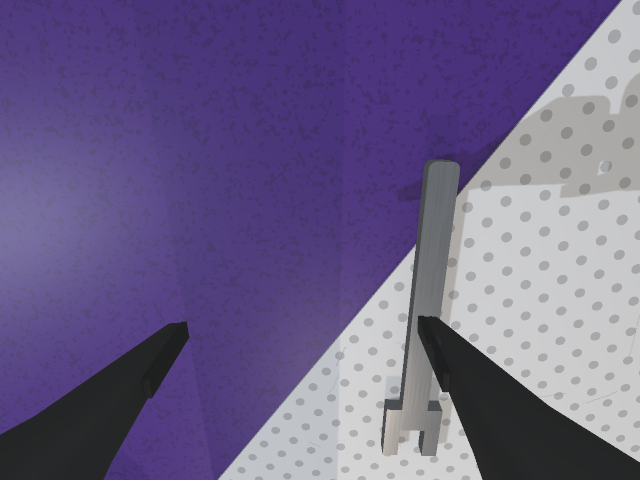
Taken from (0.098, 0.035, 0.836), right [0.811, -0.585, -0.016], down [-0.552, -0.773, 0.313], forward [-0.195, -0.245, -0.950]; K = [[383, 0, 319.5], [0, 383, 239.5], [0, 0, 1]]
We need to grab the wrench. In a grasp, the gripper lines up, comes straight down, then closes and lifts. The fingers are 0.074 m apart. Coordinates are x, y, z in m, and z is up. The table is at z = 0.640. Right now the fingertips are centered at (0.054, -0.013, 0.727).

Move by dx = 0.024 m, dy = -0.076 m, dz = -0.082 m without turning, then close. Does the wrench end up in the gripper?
Yes.

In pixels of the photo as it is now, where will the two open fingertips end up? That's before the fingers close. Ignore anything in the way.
(359, 326) and (492, 323)

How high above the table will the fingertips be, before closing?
0.005 m

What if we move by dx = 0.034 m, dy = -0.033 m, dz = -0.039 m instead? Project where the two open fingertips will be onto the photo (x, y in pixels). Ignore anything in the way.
(330, 295) and (506, 290)

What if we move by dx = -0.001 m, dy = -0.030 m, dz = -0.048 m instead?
(264, 320) and (425, 316)

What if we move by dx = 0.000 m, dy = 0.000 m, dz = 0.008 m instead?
(179, 342) and (423, 336)

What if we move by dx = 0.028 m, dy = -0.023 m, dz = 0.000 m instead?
(298, 336) and (528, 331)
